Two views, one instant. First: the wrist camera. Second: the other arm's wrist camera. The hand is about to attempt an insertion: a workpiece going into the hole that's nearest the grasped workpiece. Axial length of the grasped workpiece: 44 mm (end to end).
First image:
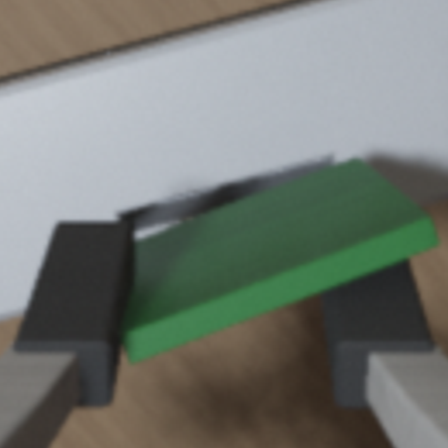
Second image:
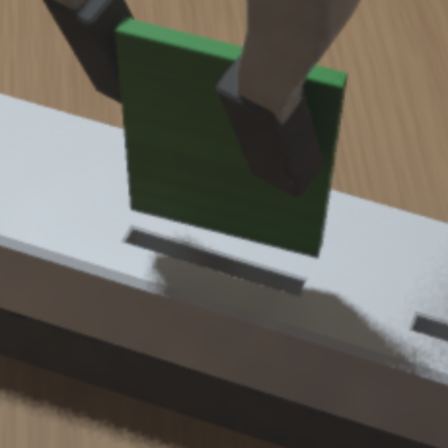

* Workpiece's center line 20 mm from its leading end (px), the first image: [261, 239]
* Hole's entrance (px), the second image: [214, 260]
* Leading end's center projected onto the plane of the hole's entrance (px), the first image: [247, 192]
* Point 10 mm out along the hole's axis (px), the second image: [211, 227]
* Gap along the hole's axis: 11.5 mm
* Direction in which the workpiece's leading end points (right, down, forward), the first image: [-0.07, 0.00, 1.00]
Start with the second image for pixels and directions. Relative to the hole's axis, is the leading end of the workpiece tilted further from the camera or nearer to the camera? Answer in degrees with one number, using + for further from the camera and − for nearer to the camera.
+1.3
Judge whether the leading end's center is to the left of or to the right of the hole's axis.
Right
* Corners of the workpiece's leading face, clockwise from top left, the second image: [136, 197], [322, 245], [318, 259], [130, 211]
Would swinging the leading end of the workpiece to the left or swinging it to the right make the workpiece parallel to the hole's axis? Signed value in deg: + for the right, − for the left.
+2.9
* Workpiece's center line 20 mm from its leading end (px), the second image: [228, 155]
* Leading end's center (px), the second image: [226, 228]
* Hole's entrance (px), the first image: [228, 195]
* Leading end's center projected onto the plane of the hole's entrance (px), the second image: [228, 265]
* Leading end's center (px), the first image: [249, 208]
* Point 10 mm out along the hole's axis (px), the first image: [229, 209]
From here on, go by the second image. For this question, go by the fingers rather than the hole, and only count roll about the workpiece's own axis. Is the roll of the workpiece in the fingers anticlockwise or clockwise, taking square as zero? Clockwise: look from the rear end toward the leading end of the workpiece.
Anticlockwise
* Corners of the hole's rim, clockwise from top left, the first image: [117, 213], [334, 155], [339, 177], [123, 236]
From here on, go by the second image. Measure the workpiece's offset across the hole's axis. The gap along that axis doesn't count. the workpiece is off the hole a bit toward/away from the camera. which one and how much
toward, 1.5 mm
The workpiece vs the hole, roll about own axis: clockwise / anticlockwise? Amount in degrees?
5.0° anticlockwise
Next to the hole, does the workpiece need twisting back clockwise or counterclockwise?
clockwise
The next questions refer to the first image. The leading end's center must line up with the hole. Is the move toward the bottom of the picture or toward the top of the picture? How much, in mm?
0.5 mm down
